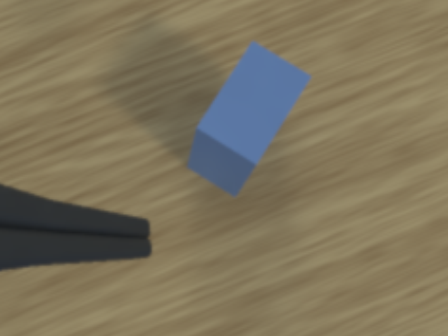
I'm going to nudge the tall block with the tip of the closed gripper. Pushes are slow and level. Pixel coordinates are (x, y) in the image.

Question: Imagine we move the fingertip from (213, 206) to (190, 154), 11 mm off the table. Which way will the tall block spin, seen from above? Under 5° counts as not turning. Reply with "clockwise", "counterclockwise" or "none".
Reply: clockwise
